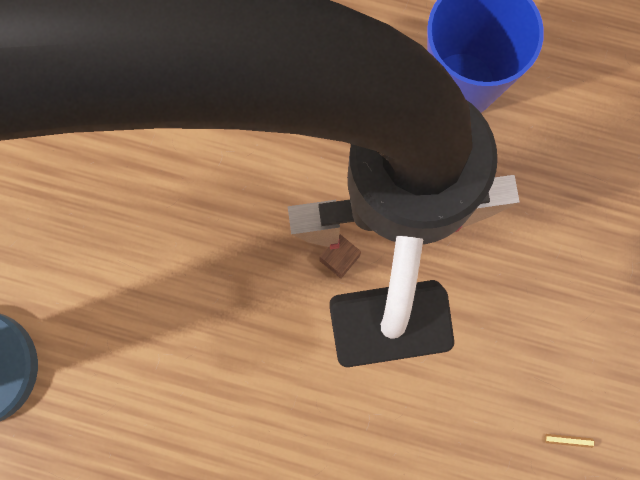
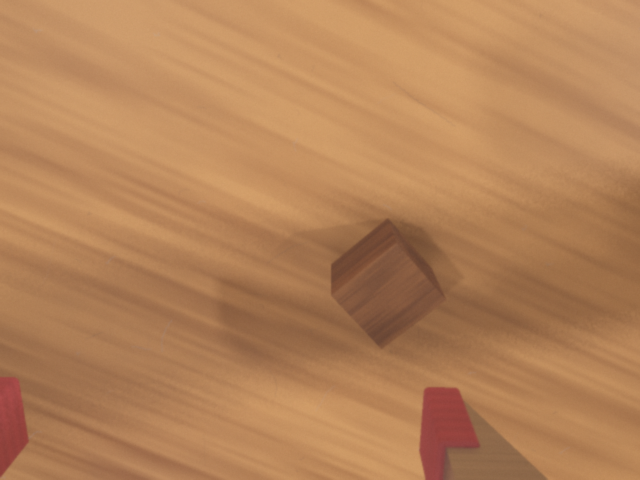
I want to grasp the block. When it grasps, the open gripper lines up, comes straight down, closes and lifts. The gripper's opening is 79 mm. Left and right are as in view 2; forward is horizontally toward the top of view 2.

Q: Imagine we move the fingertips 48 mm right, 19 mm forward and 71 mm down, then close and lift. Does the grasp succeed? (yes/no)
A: no

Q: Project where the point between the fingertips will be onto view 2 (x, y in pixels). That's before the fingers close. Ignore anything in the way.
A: (419, 225)

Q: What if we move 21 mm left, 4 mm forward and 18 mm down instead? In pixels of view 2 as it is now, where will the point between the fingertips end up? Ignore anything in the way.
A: (143, 352)

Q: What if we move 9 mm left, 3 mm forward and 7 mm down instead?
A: (184, 383)
